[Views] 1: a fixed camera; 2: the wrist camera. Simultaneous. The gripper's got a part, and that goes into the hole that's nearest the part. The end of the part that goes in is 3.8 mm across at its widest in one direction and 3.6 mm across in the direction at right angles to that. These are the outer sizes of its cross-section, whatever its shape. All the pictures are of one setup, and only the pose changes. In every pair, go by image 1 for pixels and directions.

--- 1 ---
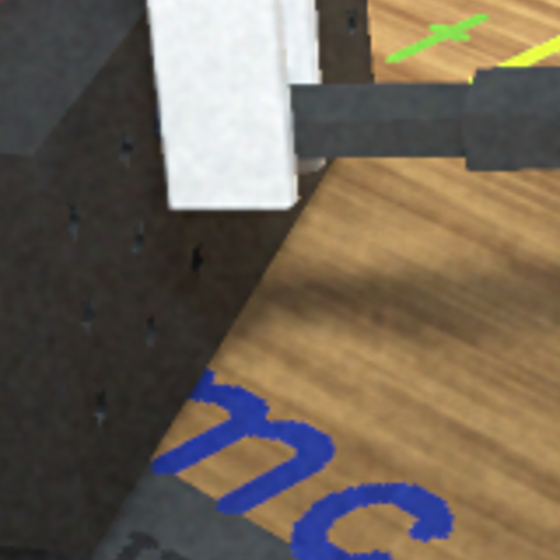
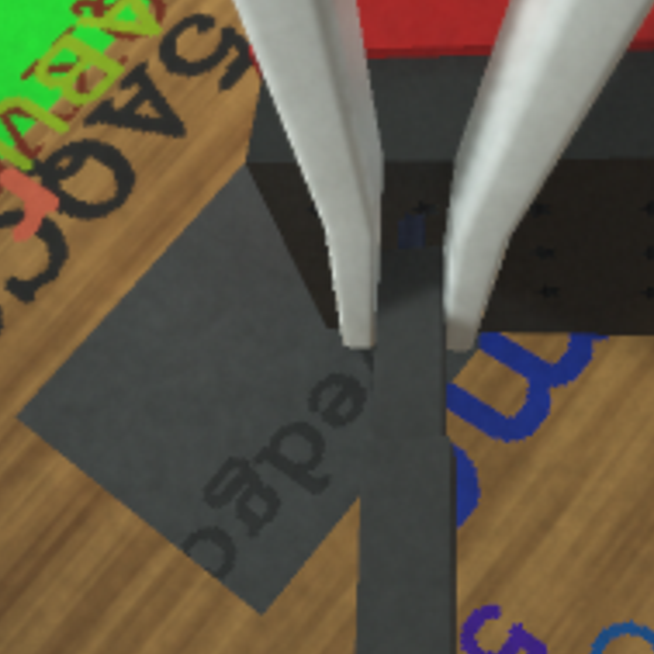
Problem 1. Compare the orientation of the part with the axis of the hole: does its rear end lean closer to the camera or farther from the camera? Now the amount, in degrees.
5 deg farther

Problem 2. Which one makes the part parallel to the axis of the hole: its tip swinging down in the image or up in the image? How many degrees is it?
4 deg up

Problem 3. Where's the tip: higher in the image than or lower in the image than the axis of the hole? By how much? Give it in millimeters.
3 mm higher
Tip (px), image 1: [156, 122]
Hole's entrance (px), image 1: [126, 148]

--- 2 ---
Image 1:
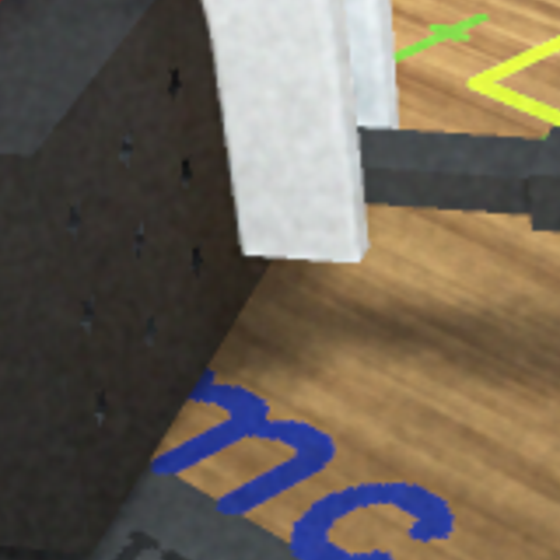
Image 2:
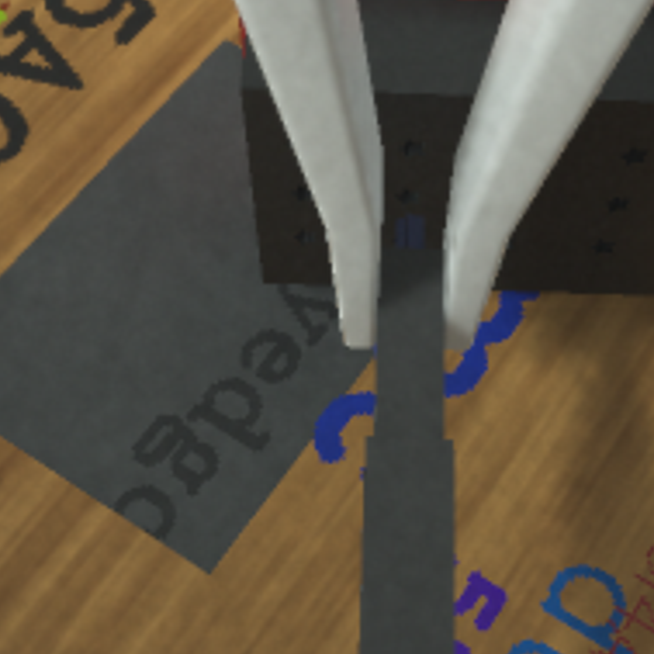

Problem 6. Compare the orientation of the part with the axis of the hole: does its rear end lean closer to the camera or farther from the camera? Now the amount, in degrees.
0 deg

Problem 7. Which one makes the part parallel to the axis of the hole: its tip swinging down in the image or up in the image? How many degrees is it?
0 deg

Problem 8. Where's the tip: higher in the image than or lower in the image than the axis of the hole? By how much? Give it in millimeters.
0 mm
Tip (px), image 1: [232, 155]
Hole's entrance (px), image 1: [126, 148]

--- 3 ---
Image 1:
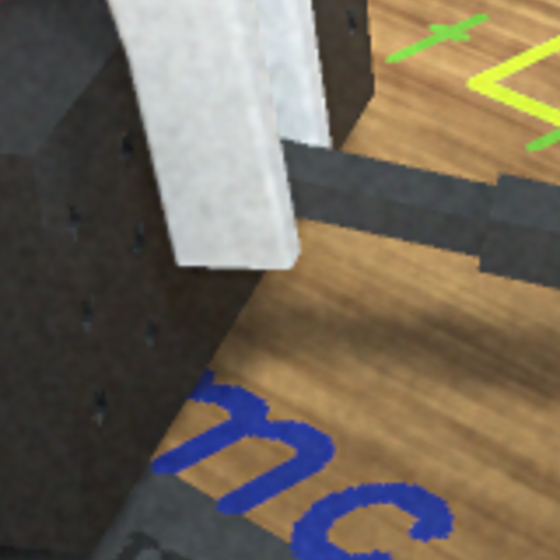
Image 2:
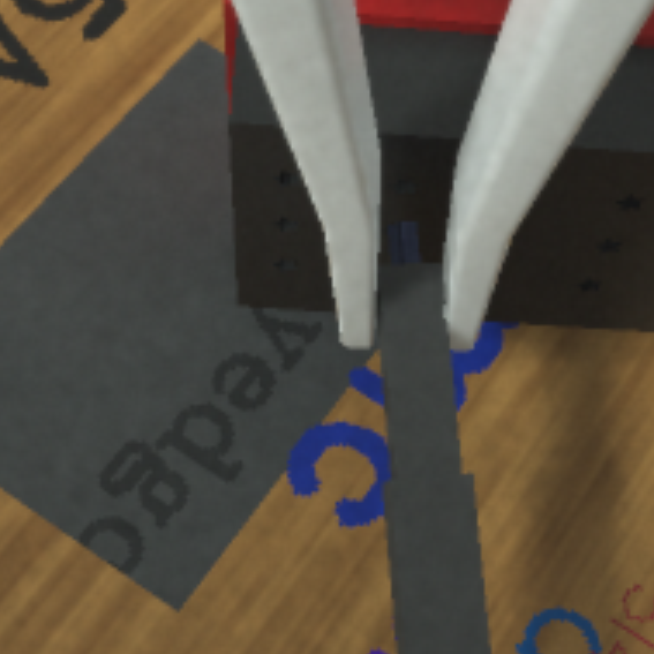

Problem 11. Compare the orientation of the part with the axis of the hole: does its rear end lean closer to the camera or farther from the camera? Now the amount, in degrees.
14 deg farther

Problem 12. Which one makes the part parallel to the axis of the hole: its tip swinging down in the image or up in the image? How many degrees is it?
9 deg down

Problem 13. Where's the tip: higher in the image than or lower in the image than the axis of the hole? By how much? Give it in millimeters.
0 mm
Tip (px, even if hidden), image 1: [178, 152]
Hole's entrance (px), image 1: [126, 148]

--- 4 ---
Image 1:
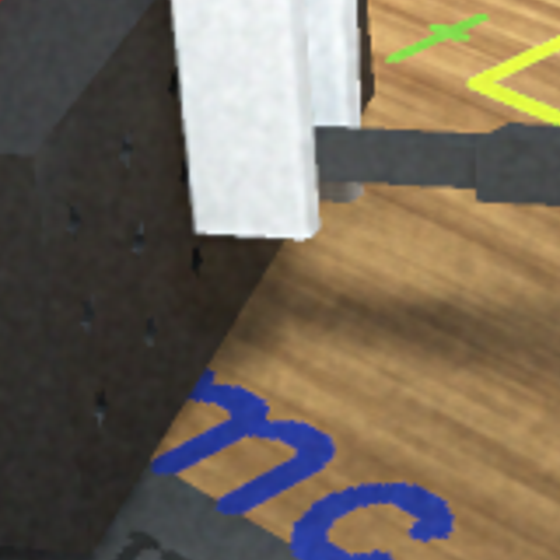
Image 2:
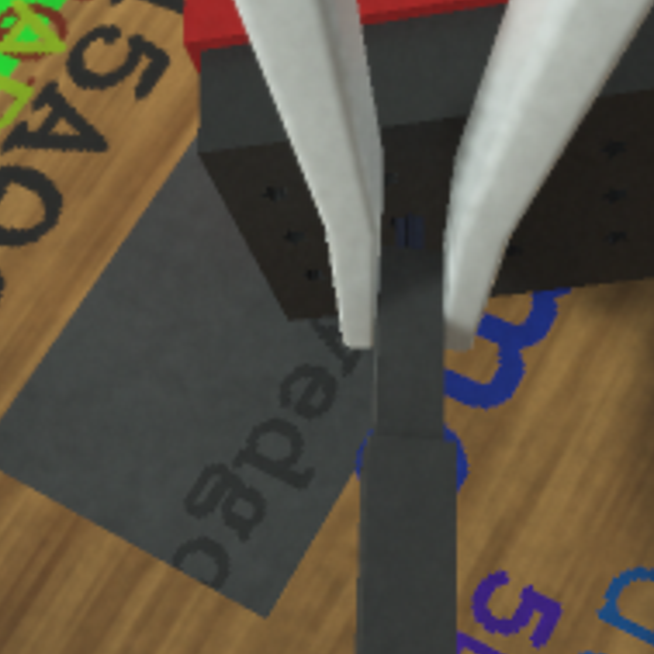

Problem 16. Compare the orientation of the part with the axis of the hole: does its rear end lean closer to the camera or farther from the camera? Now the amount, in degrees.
4 deg closer

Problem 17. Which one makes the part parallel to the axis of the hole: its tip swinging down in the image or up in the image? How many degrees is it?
1 deg up

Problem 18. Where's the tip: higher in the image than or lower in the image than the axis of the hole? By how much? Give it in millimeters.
1 mm higher
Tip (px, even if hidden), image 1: [193, 146]
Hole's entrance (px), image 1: [126, 148]

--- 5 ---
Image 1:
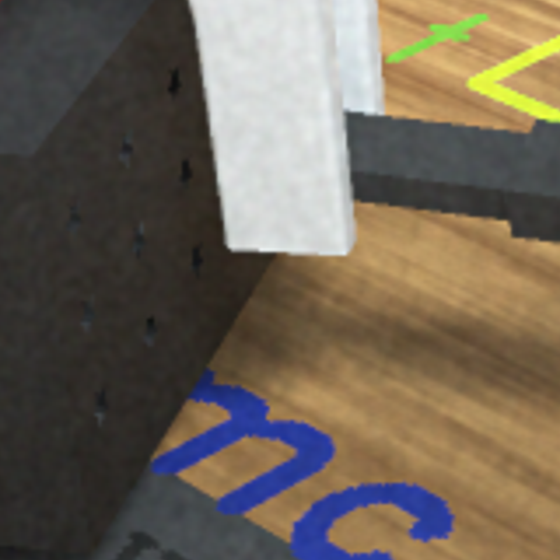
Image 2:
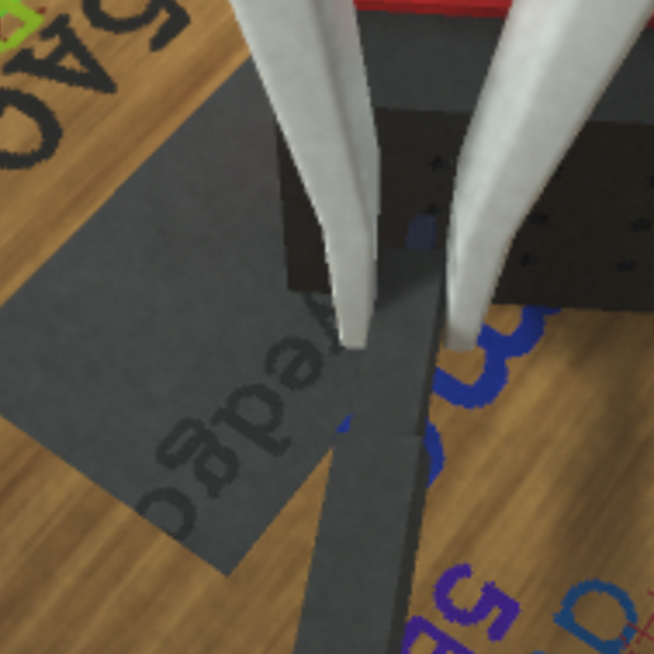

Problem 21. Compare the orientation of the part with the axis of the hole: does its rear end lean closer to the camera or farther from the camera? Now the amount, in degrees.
5 deg closer

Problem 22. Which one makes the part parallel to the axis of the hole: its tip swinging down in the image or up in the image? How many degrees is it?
3 deg down

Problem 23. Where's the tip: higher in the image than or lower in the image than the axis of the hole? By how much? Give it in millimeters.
2 mm higher
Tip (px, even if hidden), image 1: [221, 139]
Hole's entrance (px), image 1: [126, 148]

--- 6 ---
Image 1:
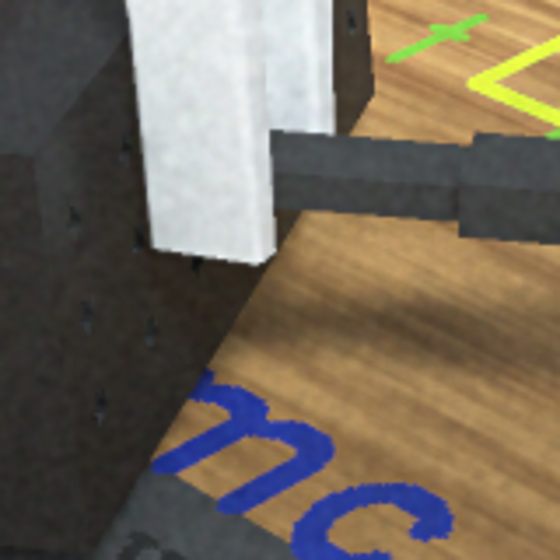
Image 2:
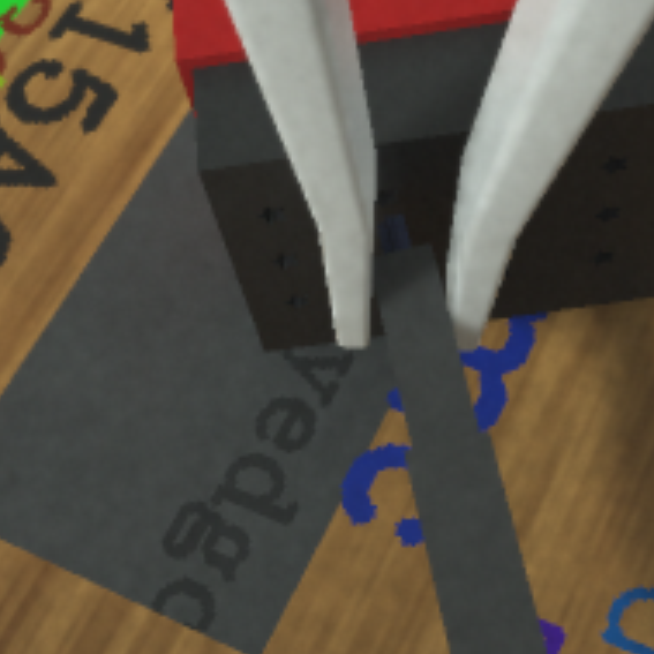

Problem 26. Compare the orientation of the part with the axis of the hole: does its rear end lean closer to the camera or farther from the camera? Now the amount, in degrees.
6 deg farther

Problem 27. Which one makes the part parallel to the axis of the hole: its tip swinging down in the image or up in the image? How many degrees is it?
1 deg down

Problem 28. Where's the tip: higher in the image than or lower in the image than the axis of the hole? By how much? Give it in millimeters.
1 mm lower
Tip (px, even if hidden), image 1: [154, 158]
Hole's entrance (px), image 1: [126, 148]
